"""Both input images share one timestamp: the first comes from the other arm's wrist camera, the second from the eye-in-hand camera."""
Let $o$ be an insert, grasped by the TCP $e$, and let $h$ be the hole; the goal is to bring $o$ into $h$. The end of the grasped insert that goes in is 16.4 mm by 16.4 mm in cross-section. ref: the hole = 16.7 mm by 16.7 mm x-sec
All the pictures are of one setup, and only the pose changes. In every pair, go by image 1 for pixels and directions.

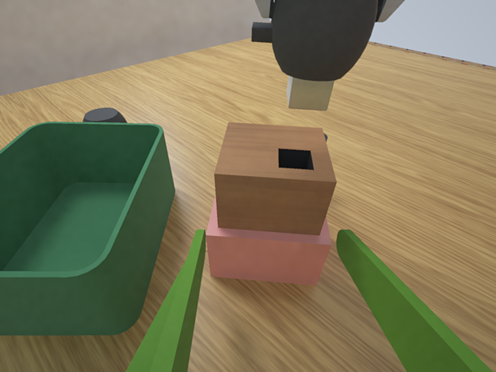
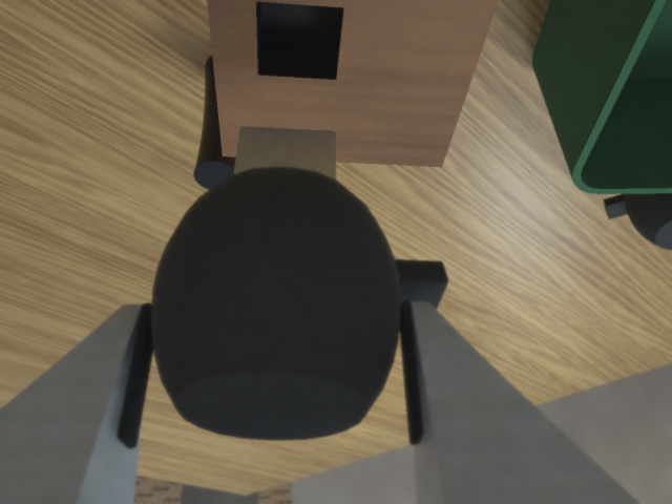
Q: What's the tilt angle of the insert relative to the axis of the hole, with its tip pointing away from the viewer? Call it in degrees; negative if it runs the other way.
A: 0.4
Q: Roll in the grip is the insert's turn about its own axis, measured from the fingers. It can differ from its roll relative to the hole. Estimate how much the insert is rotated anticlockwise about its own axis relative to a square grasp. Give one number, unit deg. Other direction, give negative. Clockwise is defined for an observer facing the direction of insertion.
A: -3.7
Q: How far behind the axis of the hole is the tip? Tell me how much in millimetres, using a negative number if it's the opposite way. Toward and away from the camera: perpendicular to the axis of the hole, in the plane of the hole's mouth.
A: 7.2
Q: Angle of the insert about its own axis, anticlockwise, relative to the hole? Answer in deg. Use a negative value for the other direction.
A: 0.7

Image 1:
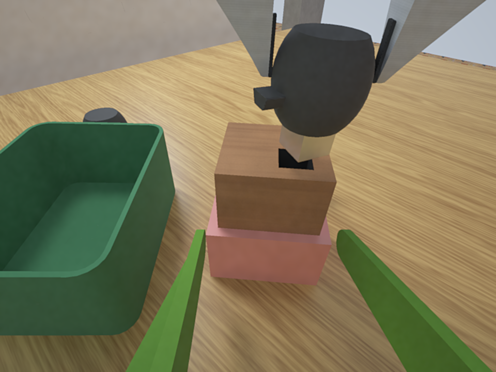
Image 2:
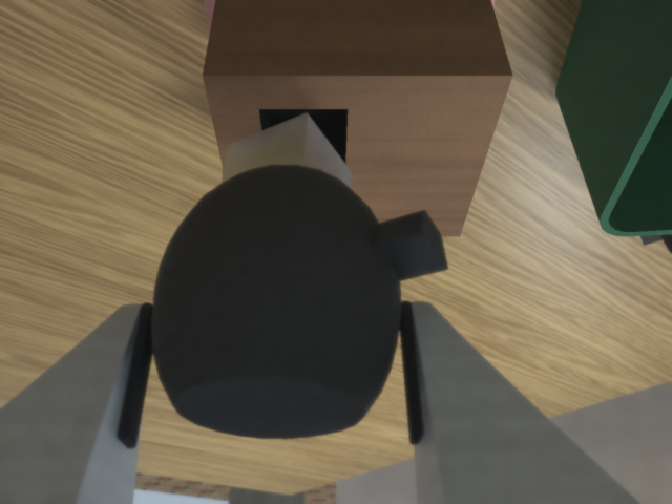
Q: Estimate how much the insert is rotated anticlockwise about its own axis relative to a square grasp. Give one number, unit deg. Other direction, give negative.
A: 28.9
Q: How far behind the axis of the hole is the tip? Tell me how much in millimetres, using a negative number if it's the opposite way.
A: -4.9
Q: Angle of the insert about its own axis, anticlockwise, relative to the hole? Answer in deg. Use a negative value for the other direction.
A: 28.9

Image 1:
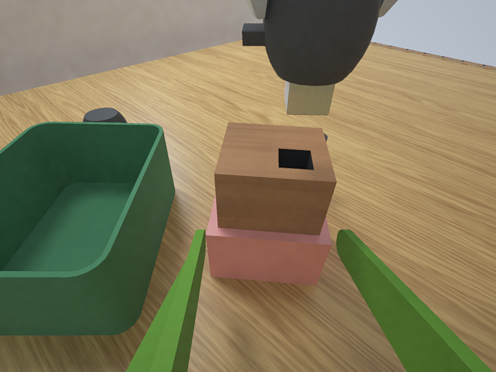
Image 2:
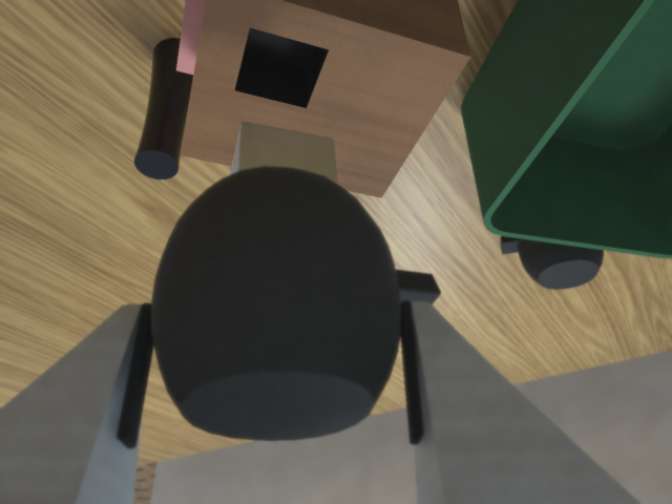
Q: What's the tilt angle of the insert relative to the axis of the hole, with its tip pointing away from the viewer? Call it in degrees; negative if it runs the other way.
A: 3.0
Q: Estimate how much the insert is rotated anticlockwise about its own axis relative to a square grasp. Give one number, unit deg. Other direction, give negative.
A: -16.3
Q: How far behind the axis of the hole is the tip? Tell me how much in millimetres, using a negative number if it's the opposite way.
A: -2.3
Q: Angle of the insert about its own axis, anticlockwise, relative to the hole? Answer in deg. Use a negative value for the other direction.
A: 1.8

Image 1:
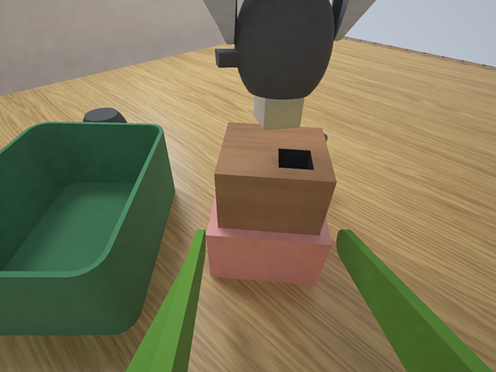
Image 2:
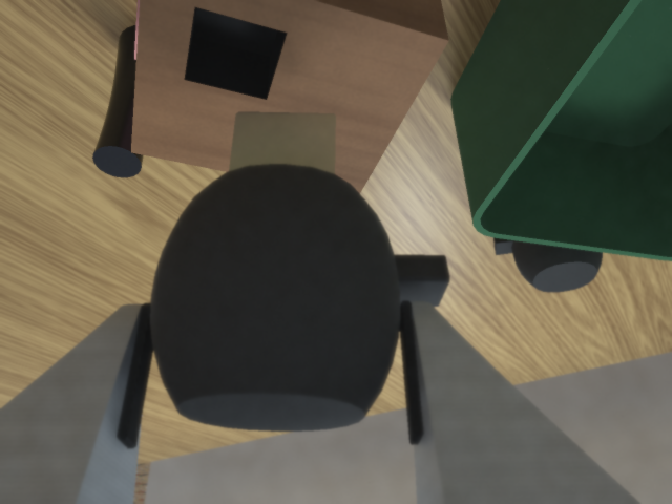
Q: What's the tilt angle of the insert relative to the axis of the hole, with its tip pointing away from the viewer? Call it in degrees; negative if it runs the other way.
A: -6.1
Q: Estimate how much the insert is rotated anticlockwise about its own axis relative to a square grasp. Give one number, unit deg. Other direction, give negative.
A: 0.1
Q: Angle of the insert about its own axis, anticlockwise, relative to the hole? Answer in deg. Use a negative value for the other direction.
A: 18.0

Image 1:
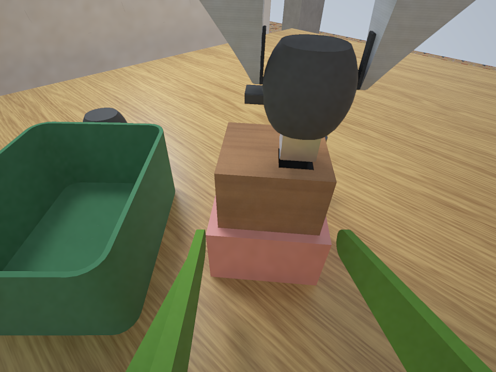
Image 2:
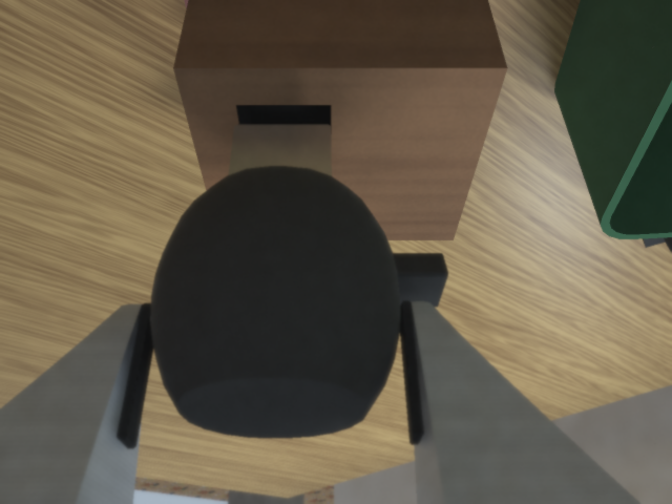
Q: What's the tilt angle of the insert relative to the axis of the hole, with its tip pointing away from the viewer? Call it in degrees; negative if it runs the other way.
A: 0.0
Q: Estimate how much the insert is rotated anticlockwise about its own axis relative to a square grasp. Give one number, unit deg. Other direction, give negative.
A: 0.0
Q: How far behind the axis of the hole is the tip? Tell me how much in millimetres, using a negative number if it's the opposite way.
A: 0.0
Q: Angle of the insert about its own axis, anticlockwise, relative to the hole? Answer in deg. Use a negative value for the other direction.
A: 0.0
